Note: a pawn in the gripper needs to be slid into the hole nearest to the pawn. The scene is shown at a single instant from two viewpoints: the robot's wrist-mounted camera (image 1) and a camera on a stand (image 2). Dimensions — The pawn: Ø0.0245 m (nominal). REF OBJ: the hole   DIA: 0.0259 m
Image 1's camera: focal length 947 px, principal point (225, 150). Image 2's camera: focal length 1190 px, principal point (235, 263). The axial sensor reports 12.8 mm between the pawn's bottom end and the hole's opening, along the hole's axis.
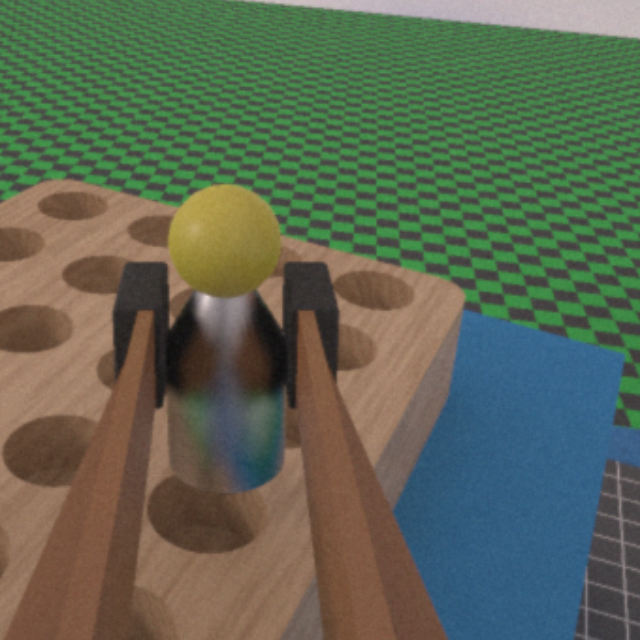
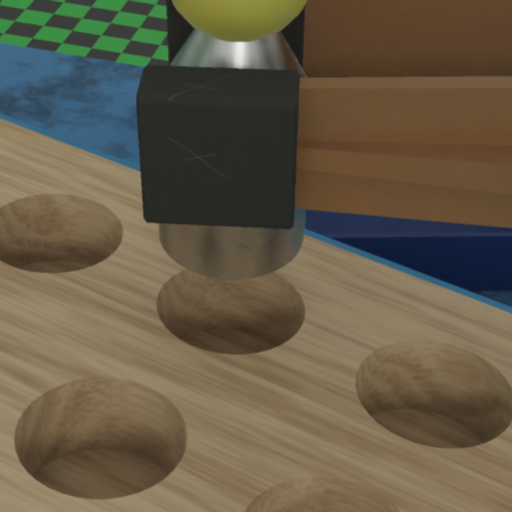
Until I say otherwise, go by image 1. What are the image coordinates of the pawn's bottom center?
(226, 457)
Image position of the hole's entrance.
(207, 508)
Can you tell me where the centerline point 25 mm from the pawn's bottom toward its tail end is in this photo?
(225, 352)
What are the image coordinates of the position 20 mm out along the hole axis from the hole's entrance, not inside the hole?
(212, 431)
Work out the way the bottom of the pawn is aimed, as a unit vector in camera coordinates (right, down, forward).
[0.01, 0.95, 0.31]
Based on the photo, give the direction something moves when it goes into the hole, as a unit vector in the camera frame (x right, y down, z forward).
[-0.07, 0.94, 0.35]
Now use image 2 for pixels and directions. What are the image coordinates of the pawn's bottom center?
(231, 234)
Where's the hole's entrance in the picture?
(231, 305)
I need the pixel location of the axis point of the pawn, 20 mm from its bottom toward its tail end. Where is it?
(234, 136)
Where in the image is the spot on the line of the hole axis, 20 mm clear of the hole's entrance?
(239, 210)
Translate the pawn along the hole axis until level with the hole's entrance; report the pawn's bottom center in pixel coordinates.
(226, 293)
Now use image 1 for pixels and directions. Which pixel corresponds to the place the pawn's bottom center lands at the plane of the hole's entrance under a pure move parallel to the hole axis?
(222, 506)
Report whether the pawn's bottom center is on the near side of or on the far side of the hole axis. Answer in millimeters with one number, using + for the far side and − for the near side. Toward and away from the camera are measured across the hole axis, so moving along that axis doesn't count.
1.2
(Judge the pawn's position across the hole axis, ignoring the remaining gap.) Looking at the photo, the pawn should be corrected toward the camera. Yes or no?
Yes
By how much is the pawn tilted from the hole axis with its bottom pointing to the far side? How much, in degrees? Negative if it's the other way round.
-2
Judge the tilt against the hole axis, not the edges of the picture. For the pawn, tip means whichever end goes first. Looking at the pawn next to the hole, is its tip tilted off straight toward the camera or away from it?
Its tip is tilted off toward the camera.
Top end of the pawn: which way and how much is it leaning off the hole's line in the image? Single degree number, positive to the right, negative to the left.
-4°
